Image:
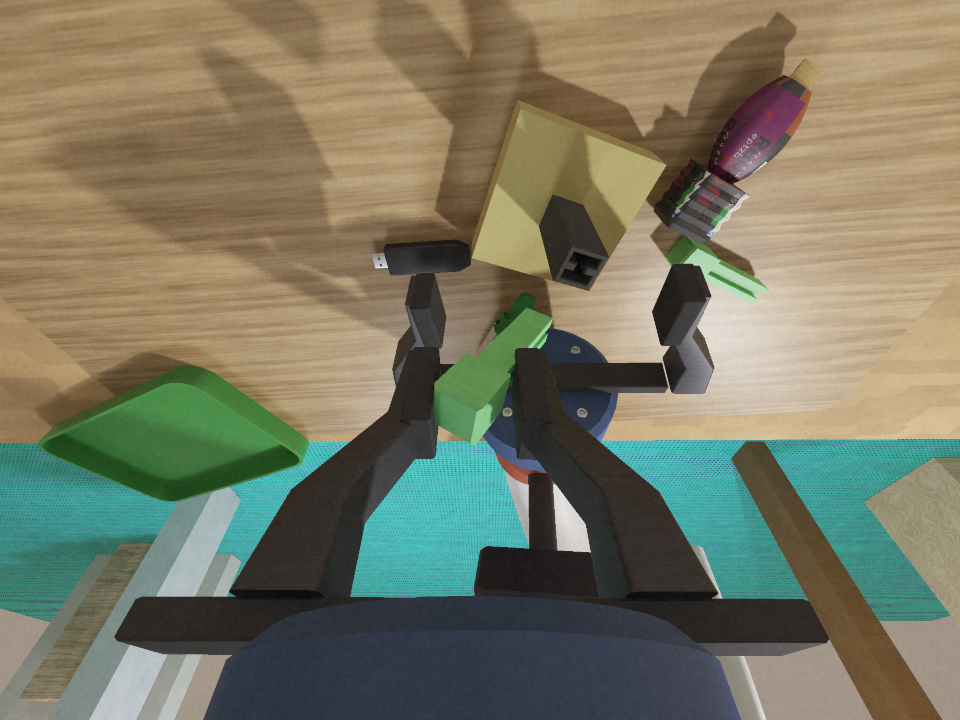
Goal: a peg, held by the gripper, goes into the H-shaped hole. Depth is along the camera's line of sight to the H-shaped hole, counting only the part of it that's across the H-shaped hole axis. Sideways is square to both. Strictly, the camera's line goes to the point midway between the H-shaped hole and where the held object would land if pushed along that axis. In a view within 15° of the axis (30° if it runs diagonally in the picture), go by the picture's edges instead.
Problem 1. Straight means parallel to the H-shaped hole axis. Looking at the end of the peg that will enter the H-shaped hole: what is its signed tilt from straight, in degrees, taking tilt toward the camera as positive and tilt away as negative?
-20°
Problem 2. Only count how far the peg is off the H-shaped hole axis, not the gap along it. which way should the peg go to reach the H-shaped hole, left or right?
right
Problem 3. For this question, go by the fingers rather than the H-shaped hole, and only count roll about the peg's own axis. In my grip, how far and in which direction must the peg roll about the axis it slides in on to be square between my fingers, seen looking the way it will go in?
9° counterclockwise
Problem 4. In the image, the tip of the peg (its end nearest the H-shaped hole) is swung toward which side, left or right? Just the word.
right
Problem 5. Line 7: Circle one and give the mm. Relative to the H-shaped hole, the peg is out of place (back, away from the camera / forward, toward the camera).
Back, away from the camera, 9.8 mm
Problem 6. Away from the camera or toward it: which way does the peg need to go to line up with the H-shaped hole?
toward
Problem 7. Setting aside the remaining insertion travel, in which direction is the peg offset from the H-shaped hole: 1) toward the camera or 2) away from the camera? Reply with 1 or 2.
2
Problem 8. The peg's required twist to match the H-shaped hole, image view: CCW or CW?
CW
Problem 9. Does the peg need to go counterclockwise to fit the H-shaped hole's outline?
No
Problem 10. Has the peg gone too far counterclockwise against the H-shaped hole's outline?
Yes
